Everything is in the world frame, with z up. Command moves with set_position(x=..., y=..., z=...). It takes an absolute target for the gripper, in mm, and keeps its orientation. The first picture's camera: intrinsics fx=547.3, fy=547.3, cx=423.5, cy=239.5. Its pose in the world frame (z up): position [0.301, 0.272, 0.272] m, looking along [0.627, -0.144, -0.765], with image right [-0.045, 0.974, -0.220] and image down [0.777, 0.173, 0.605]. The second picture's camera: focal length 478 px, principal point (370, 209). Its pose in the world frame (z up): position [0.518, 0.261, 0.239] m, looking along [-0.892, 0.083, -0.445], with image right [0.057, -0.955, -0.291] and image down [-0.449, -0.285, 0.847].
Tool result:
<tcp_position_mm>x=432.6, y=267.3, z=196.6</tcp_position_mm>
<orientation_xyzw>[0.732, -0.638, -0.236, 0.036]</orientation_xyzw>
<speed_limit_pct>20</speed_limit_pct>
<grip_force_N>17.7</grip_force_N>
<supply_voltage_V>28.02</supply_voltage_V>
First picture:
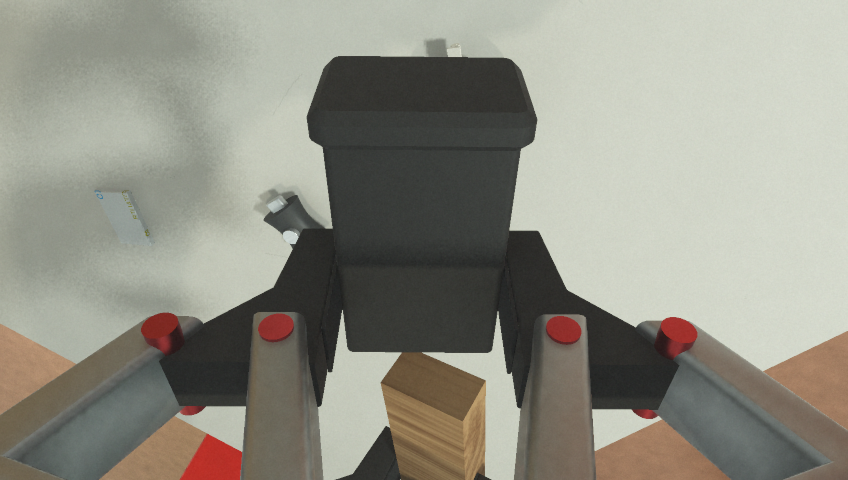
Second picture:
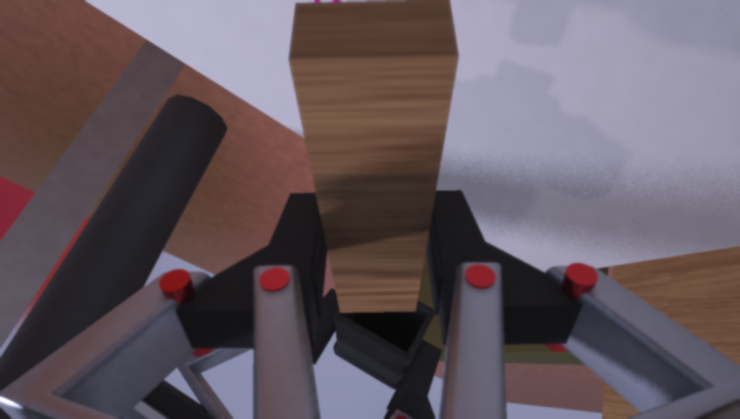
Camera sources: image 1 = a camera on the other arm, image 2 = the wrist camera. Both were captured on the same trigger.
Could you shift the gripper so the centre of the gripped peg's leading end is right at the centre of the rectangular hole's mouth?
set_position(x=414.1, y=263.7, z=196.3)
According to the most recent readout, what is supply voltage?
28.02 V
